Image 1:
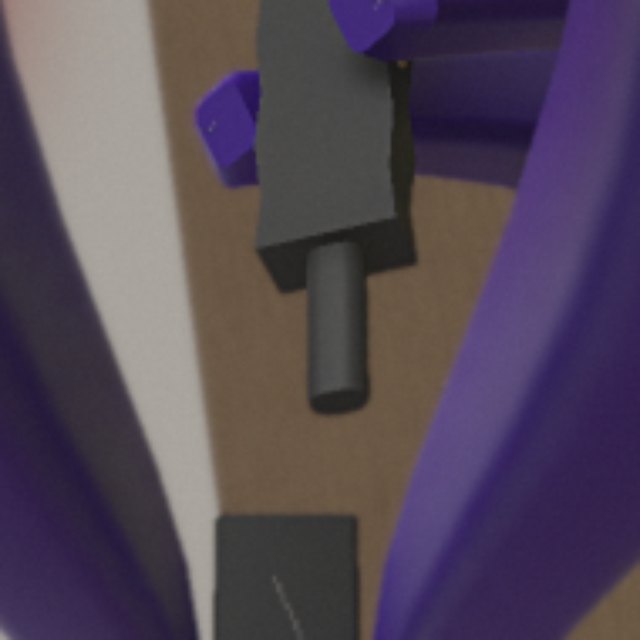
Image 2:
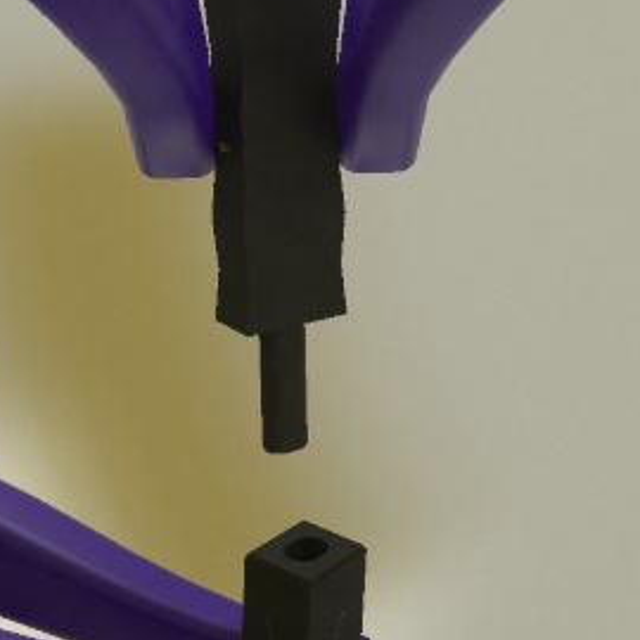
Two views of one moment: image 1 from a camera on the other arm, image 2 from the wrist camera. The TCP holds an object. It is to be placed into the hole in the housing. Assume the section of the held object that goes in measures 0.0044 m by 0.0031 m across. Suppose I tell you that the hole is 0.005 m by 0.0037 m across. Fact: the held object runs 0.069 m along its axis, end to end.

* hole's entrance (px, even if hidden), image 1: (286, 546)
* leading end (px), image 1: (338, 403)
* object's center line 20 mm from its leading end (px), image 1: (335, 175)
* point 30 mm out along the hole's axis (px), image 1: (286, 215)
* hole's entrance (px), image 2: (306, 549)
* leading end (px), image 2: (285, 446)
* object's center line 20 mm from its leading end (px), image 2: (279, 238)
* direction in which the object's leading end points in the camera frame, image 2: [0.02, 0.98, 0.21]
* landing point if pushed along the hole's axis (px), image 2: (279, 562)
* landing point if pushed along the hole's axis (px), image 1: (340, 542)
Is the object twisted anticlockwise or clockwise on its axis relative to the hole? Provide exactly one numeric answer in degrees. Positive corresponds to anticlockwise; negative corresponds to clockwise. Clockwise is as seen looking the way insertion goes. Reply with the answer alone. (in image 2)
-20
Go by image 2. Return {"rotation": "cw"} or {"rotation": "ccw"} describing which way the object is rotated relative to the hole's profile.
{"rotation": "cw"}
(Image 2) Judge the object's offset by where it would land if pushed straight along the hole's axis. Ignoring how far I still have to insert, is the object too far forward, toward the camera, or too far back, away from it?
It's too far forward.
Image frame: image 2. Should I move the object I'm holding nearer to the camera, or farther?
I should move it farther.
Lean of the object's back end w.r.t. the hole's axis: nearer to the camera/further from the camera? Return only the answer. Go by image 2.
further
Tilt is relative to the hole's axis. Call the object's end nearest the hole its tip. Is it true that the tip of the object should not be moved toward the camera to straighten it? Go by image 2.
Yes
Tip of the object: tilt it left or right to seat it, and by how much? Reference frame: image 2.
Left by 4°
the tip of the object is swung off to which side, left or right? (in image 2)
right
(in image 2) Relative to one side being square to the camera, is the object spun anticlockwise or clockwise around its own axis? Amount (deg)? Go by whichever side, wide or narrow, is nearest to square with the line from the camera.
32° anticlockwise
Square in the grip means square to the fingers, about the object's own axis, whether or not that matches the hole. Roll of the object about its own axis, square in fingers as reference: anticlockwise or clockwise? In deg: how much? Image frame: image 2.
32° anticlockwise
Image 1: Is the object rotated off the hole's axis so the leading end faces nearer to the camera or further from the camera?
further
